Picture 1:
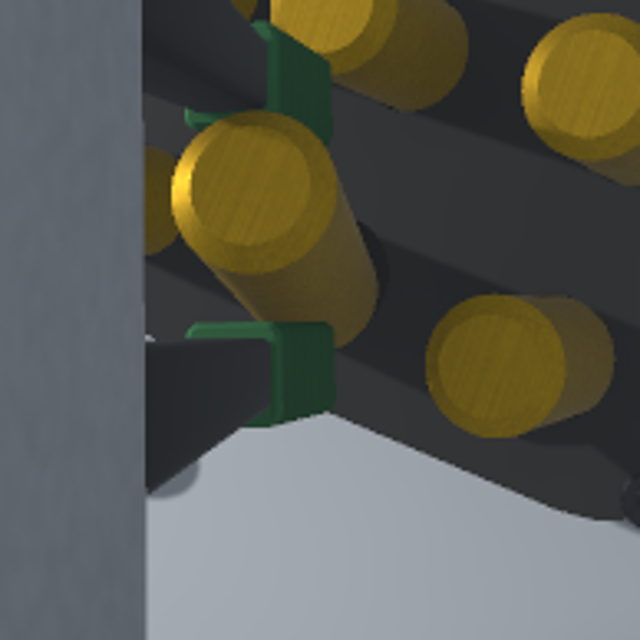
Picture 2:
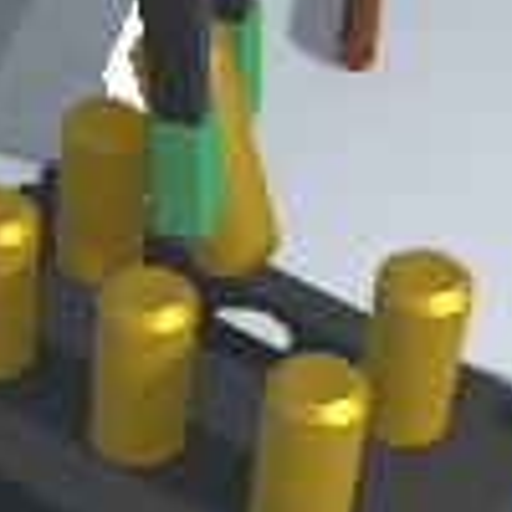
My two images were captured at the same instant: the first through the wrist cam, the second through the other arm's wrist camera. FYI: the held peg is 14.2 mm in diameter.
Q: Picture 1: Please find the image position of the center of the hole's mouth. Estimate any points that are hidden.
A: (332, 274)

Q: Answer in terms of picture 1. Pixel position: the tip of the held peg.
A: (316, 293)

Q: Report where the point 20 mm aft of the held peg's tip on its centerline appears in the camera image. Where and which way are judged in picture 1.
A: (292, 253)

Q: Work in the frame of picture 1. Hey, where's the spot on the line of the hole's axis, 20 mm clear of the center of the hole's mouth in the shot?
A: (268, 269)

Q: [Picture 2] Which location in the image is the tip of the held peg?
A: (236, 250)

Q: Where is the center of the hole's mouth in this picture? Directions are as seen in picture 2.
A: (244, 330)

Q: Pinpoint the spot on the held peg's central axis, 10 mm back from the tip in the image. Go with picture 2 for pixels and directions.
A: (223, 207)

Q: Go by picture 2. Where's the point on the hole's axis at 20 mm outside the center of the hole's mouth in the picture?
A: (256, 233)

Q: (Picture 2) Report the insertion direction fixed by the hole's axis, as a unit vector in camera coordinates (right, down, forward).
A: [-0.05, 0.73, 0.68]

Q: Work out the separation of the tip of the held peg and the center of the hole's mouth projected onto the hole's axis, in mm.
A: 14

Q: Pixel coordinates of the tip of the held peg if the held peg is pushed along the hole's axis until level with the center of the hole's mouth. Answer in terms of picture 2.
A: (228, 315)

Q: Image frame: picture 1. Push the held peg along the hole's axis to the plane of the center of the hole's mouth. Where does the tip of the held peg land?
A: (356, 295)

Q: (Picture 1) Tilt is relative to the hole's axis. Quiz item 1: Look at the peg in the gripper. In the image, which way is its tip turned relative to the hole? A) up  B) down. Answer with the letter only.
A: B

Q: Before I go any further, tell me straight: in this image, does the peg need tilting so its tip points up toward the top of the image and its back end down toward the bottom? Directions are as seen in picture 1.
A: Yes

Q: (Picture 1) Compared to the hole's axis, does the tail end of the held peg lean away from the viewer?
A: No

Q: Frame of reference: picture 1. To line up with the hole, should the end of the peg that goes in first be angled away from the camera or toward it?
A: toward

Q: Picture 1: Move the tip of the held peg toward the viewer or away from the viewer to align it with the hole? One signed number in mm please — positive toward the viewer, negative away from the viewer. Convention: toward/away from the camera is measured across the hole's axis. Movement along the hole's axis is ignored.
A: -3

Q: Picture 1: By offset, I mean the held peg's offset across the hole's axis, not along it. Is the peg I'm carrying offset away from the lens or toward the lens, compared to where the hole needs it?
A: It's offset toward the lens.

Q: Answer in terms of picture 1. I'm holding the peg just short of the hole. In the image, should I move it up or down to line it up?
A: up

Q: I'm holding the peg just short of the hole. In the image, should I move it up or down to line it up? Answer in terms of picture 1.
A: up
